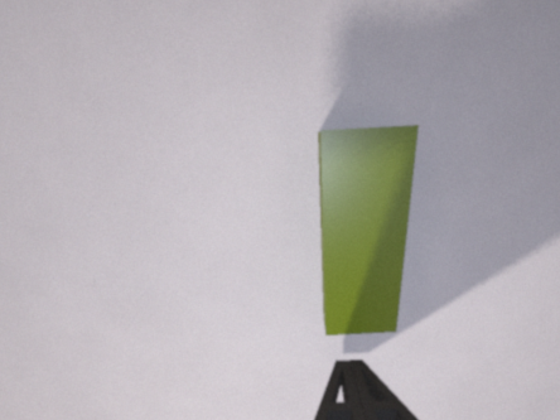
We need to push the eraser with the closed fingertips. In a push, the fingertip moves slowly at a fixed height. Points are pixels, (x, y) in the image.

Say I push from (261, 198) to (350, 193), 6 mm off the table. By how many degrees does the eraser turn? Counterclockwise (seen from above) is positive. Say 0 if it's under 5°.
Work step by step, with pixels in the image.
In the image, it goes mostly right.
The center of mass is at (360, 241).
The push's line passes above the center of mass.
Pushing right, above the center of mass, turns it clockwise.
Answer: -24
